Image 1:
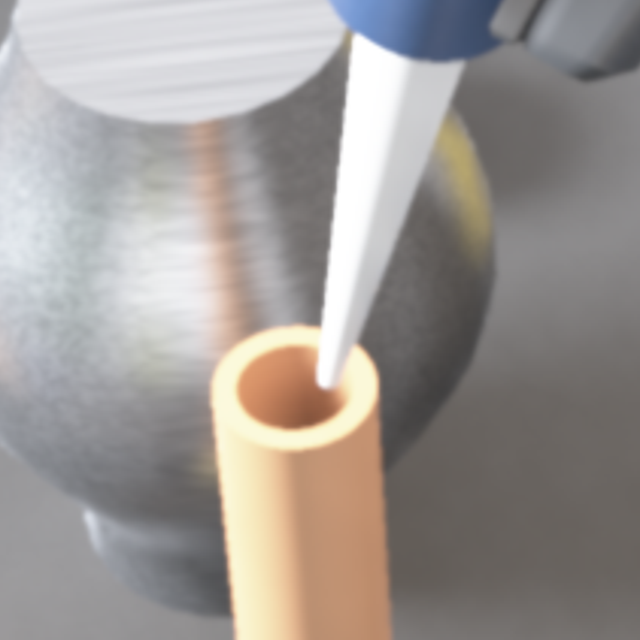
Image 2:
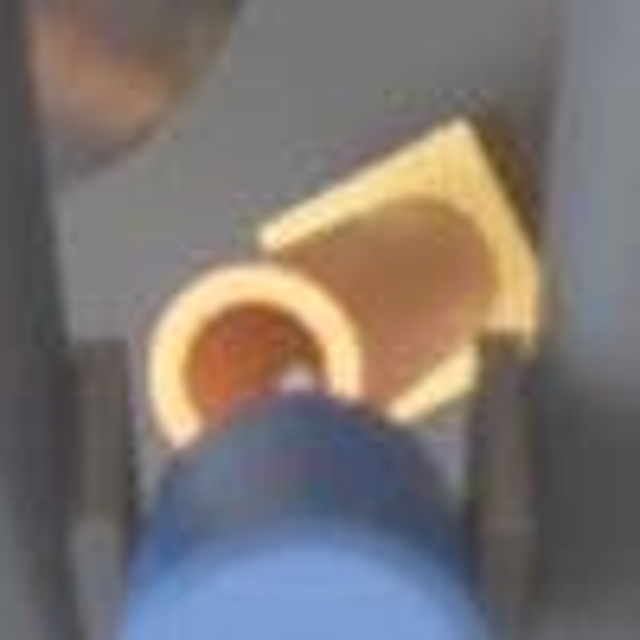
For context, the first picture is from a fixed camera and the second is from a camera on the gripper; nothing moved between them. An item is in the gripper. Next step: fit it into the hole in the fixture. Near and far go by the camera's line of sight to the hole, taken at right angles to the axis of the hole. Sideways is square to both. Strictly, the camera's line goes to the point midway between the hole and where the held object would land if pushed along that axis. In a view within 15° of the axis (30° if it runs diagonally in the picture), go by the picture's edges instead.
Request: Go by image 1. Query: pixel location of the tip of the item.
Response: (330, 379)
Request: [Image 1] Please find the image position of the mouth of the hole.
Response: (294, 387)
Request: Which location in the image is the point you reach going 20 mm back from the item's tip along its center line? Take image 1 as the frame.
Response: (363, 240)
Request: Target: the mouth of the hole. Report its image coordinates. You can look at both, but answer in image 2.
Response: (255, 376)
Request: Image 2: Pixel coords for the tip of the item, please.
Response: (300, 383)
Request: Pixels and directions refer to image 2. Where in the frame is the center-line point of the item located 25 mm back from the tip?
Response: (301, 449)
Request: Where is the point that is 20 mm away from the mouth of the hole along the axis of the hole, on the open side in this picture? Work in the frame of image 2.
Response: (176, 422)
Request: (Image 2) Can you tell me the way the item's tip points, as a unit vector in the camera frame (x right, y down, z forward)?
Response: [0.05, -0.30, 0.95]
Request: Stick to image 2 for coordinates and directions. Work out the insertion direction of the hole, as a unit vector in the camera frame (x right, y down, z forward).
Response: [0.27, -0.29, 0.92]
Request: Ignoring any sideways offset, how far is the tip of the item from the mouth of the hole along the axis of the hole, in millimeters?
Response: 3.1 mm
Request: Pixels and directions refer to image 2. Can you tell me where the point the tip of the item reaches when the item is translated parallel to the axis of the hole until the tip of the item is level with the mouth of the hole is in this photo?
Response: (311, 376)
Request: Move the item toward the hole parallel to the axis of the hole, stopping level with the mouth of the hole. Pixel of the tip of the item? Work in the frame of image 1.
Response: (332, 403)
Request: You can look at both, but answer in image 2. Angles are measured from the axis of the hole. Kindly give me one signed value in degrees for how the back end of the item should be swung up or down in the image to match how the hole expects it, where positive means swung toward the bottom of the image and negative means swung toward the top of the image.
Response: -7°
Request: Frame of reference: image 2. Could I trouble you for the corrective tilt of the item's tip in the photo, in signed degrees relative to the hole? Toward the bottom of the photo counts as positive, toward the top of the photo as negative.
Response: +7°
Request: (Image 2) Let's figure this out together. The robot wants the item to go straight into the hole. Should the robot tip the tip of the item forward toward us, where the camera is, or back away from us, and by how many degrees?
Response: Forward toward us, 11 degrees.
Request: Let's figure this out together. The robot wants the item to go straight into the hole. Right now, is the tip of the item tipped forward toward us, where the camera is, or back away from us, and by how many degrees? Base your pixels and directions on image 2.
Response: Back away from us, 11 degrees.
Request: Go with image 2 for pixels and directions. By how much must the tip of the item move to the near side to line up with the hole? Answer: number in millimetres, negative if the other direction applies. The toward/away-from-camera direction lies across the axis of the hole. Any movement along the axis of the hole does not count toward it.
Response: -3.3
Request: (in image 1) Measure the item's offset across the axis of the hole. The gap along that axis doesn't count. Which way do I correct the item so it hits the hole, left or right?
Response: left
